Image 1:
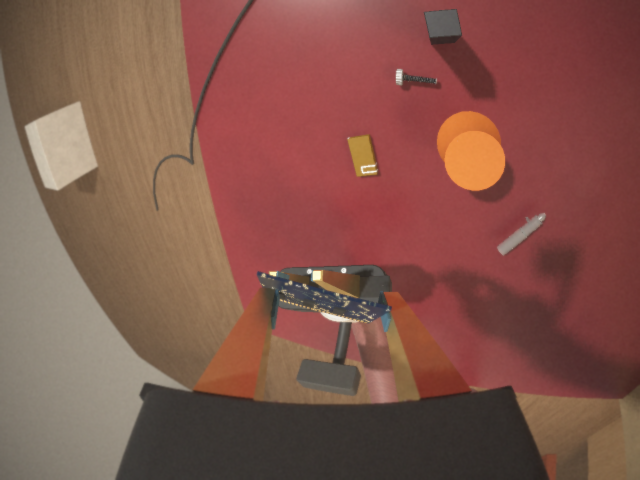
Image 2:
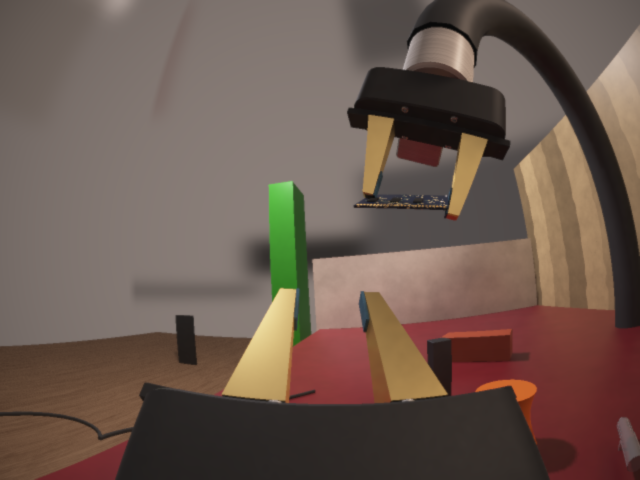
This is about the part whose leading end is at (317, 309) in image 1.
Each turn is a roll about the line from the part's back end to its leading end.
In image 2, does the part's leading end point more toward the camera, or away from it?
Toward
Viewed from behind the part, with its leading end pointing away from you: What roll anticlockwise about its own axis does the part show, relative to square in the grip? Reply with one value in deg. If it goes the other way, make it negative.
-13
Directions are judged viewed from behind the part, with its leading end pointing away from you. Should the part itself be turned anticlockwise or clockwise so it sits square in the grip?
Anticlockwise
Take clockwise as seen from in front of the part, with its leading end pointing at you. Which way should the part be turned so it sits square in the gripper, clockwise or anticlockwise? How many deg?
Clockwise, 13 deg
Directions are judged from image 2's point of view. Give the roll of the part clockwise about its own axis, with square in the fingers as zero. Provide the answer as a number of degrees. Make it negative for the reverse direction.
-13
